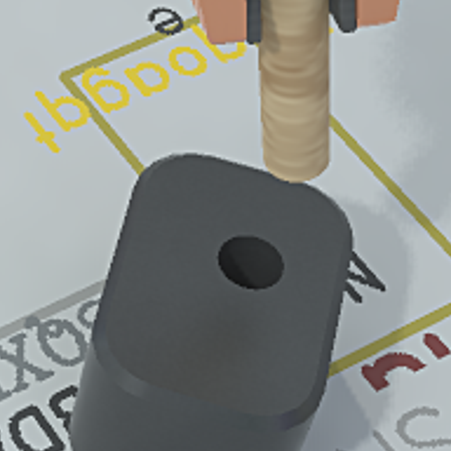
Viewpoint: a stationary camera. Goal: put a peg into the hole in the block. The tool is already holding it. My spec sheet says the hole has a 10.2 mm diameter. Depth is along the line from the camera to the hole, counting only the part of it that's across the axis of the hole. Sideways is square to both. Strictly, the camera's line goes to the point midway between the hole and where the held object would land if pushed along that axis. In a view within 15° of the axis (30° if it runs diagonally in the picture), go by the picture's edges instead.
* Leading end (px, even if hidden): [296, 158]
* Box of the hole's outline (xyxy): [217, 235, 283, 289]
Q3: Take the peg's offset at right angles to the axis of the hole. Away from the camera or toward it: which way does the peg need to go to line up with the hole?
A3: toward
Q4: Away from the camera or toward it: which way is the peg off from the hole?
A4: away
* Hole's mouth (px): [250, 262]
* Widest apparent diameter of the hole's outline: 68 px
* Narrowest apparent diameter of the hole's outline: 52 px
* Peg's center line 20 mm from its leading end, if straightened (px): [325, 70]
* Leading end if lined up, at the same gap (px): [279, 173]
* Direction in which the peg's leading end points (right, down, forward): [0.20, 0.67, 0.72]
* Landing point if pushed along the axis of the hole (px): [266, 247]
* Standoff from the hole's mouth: 0.0224 m
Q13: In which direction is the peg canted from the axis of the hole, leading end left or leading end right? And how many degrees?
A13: 12 degrees right
